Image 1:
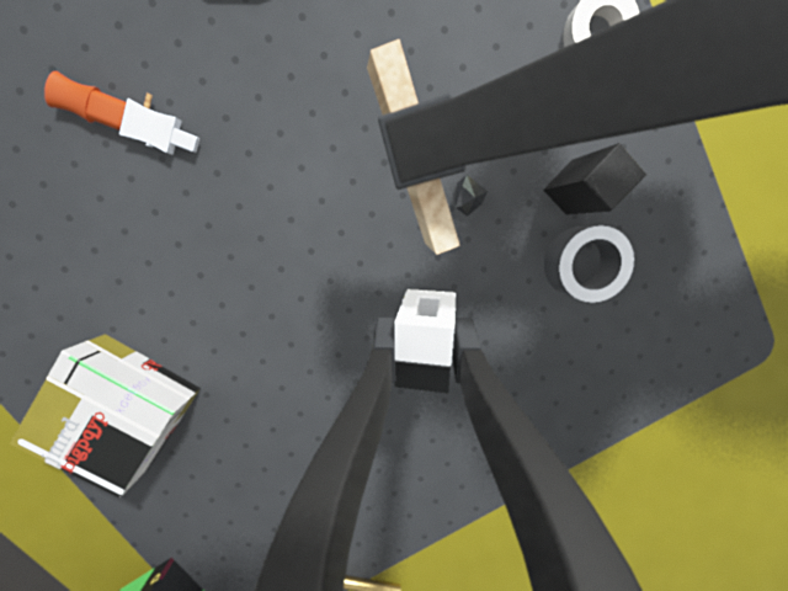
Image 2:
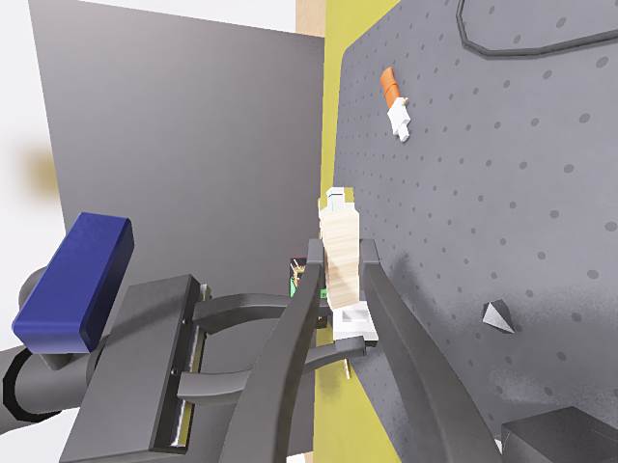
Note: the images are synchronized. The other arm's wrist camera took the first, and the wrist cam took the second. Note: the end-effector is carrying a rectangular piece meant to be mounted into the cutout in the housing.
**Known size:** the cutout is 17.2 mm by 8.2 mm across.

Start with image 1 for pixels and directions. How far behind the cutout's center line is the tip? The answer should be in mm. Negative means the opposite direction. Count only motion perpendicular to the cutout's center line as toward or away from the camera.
-8.8

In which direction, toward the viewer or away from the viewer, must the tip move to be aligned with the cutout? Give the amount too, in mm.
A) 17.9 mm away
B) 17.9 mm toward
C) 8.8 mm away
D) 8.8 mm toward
C

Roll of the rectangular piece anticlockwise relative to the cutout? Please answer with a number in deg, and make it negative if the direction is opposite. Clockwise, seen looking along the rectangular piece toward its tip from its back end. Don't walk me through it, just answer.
+18

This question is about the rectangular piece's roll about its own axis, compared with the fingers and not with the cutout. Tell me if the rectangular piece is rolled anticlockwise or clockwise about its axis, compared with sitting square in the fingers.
Anticlockwise

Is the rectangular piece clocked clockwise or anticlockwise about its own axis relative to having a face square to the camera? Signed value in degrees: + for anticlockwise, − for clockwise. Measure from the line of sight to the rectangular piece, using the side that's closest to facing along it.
+10

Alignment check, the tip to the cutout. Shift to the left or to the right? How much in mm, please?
Left, 3.6 mm

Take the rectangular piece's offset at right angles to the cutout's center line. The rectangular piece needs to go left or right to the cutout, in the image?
Left
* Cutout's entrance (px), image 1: [427, 305]
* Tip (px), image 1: [441, 244]
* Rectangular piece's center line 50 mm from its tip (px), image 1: [388, 77]
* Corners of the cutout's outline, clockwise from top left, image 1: [419, 296], [439, 297], [437, 317], [414, 315]
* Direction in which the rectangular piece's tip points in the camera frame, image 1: [0.34, 0.87, 0.37]
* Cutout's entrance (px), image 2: [355, 315]
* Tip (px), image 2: [343, 301]
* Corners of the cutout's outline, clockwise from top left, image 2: [342, 309], [368, 309], [369, 321], [342, 321]
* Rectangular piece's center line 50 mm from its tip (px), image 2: [339, 224]
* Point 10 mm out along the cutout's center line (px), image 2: [356, 308]
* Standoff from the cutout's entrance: 27.2 mm
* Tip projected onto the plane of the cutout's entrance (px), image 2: [342, 321]
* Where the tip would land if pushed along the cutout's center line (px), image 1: [436, 317]
